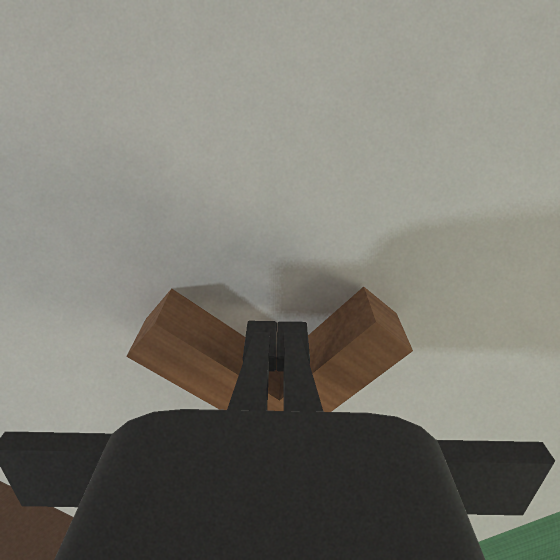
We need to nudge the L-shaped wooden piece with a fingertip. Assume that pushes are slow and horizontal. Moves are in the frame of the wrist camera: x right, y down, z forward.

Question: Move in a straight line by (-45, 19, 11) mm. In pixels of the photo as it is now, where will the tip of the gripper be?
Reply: (169, 370)

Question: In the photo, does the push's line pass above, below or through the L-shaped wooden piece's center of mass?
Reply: Above it

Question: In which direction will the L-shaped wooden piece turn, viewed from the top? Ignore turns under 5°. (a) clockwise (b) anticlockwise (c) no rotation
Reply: b
